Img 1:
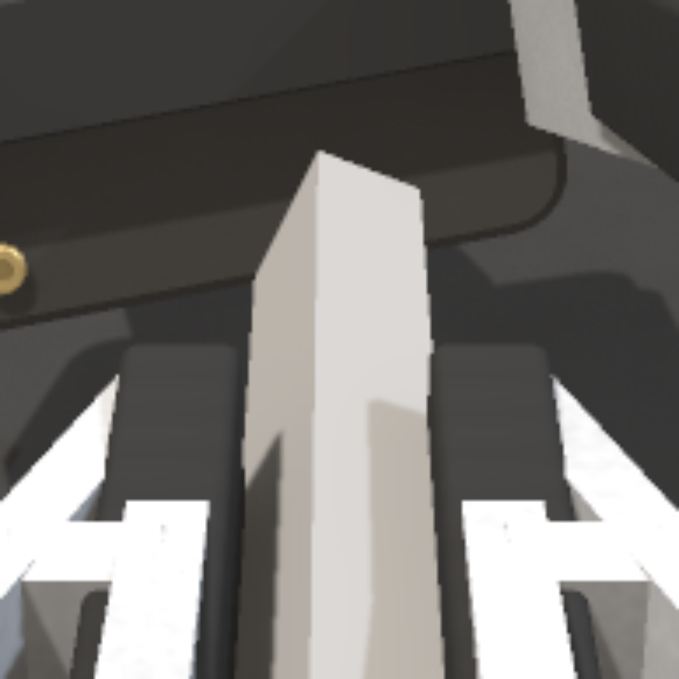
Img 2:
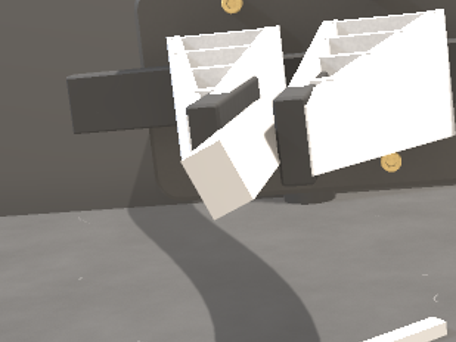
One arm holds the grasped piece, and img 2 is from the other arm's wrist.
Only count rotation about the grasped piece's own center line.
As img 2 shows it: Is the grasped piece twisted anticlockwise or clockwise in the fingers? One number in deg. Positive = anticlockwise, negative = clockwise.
24
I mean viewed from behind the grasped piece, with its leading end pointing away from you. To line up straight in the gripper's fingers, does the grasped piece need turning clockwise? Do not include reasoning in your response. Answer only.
no
